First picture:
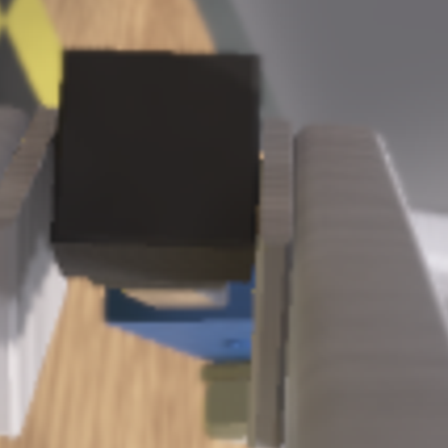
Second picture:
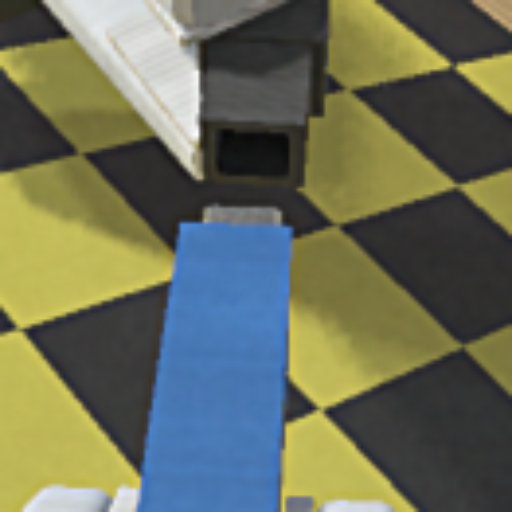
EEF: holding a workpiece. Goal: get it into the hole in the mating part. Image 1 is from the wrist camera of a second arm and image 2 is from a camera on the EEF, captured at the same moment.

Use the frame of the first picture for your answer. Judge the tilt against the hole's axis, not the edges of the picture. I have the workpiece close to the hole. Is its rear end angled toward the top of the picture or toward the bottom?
Top
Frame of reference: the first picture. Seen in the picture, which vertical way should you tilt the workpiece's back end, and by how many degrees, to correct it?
Down, 1.7°
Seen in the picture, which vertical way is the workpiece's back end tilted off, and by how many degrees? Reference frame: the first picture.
Up, 1.7°
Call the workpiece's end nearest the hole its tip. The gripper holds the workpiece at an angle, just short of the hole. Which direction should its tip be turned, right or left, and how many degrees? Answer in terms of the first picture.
Right, 18.2 degrees
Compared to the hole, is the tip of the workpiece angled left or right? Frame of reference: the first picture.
Left.
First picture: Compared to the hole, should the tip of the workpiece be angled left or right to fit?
Right.
